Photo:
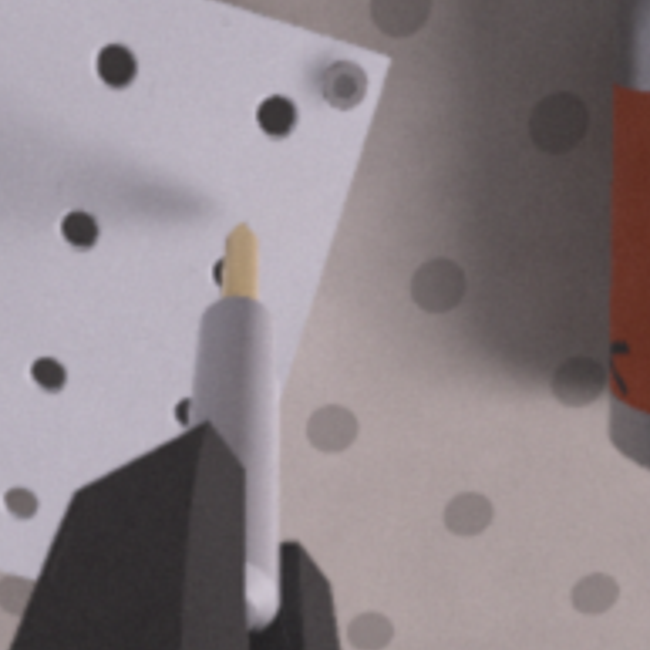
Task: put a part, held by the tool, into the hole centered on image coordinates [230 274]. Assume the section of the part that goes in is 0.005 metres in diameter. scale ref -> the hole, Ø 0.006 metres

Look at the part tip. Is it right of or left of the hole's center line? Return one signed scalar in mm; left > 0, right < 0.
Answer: -2.1
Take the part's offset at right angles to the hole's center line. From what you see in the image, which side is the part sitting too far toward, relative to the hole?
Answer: The right
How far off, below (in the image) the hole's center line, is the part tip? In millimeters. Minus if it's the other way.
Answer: -8.7
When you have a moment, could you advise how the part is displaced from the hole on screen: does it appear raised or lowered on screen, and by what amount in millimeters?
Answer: Raised, 8.7 mm
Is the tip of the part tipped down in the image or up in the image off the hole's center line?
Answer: up
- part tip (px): (242, 223)
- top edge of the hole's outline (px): (229, 256)
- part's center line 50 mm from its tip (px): (234, 387)
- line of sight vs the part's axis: 23°
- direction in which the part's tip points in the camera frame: [0.02, -0.63, 0.77]
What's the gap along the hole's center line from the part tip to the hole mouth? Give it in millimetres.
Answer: Unclear when looking along the axis: roughly 0 to 6 mm. A look from the side would settle it.
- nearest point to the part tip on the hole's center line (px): (229, 279)
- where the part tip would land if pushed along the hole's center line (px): (242, 219)
